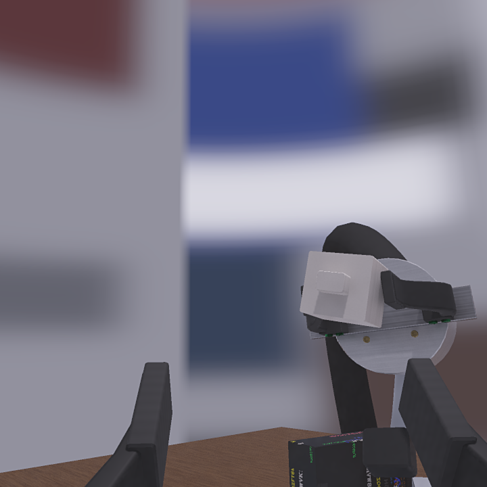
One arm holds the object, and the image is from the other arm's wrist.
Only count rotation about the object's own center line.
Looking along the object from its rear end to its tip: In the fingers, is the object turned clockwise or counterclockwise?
Counterclockwise
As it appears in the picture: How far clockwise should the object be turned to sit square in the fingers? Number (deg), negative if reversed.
-16
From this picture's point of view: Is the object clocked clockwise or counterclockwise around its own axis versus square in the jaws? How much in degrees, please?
16 degrees clockwise
